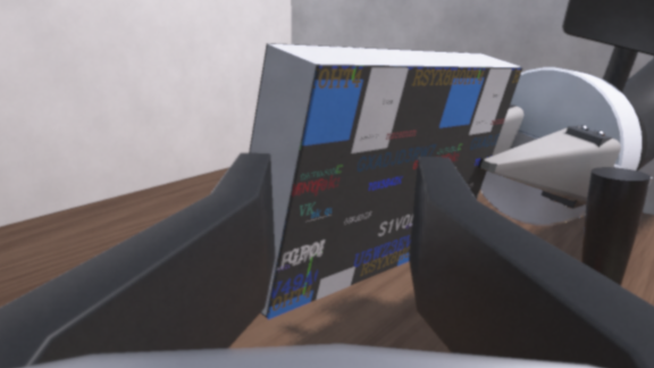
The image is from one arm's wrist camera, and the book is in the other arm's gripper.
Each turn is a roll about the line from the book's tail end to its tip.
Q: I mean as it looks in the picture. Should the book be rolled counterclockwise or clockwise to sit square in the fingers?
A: Counterclockwise

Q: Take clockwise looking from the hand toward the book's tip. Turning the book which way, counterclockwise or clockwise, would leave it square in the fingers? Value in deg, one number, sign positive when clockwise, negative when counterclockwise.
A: 1.6

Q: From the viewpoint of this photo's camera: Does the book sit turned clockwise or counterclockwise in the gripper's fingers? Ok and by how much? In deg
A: 1.6 degrees clockwise
